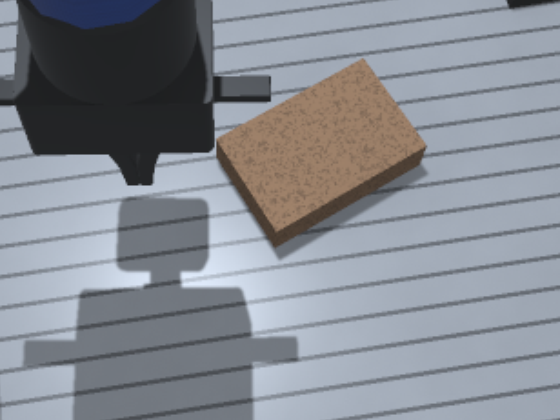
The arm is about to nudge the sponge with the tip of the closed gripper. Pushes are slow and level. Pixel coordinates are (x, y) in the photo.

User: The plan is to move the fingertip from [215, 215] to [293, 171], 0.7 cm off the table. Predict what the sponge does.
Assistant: It slides along with almost no turn.
